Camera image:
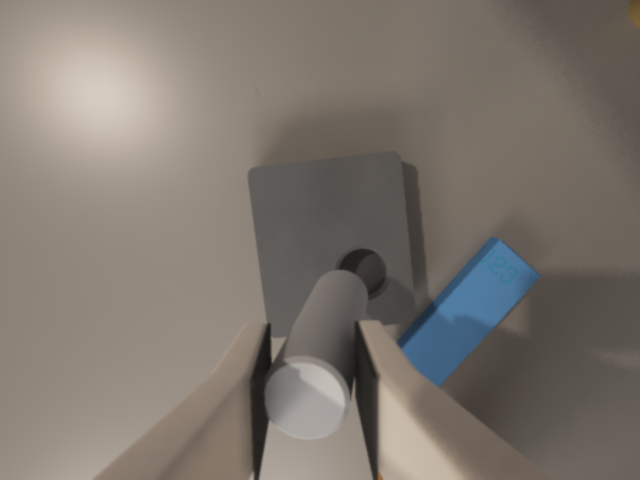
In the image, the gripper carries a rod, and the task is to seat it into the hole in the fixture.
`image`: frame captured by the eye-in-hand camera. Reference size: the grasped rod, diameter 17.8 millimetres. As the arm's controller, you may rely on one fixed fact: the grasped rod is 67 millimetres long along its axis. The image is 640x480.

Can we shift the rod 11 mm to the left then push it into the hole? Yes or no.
No. That move goes the wrong way. Tilt the rod's rear end 10 deg to the right and 5 deg toward the top of the picture, pivoting on its tip. Shift the rod 11 mm to the right. Then slide it straight in.
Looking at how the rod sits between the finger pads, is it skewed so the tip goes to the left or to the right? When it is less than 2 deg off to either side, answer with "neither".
right
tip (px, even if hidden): (340, 295)
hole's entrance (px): (363, 273)
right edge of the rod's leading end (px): (365, 296)
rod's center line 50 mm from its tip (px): (317, 362)
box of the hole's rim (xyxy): [338, 249, 387, 296]
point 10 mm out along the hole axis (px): (365, 277)
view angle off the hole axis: 12 deg
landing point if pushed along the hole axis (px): (334, 274)
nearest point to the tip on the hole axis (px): (375, 293)
